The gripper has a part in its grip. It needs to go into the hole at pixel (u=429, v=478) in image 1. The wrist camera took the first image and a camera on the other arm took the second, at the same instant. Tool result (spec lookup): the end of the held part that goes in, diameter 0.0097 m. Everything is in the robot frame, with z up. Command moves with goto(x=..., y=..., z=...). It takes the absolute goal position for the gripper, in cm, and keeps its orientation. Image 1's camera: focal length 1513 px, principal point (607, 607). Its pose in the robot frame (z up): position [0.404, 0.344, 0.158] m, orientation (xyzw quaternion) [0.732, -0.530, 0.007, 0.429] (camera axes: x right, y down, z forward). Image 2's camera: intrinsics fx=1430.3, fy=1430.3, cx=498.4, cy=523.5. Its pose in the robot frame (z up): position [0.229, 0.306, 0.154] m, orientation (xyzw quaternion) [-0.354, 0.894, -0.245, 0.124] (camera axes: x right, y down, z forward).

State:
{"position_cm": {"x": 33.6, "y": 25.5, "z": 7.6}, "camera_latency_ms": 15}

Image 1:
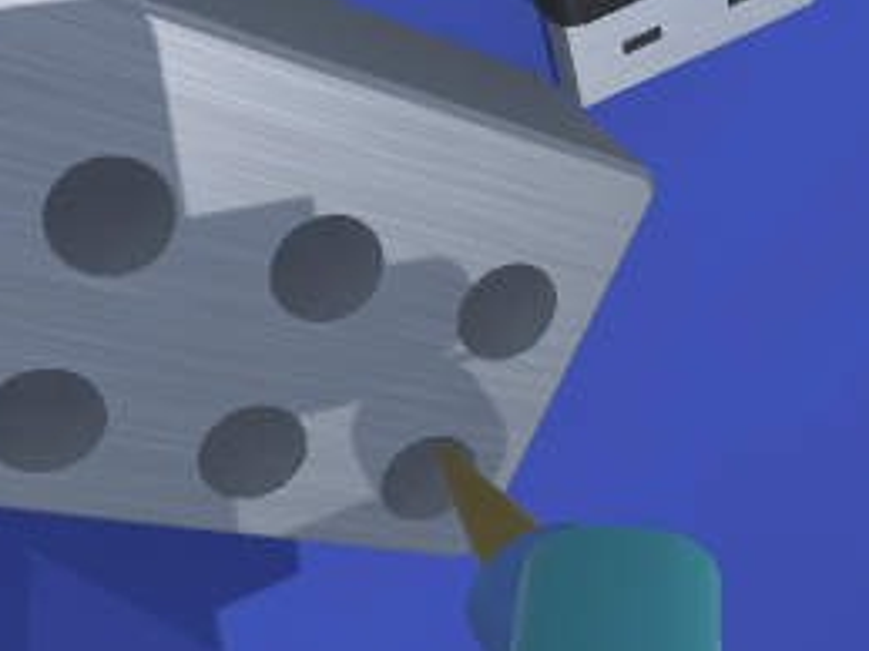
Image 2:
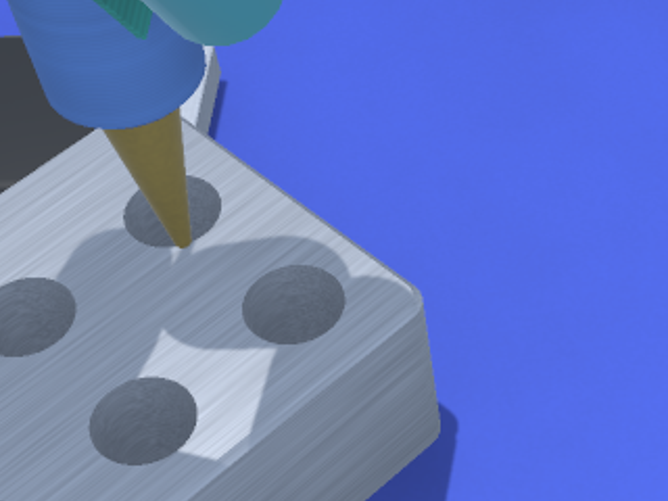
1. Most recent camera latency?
15 ms
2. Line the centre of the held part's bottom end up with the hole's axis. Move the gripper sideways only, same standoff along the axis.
goto(x=32.7, y=24.8, z=7.6)
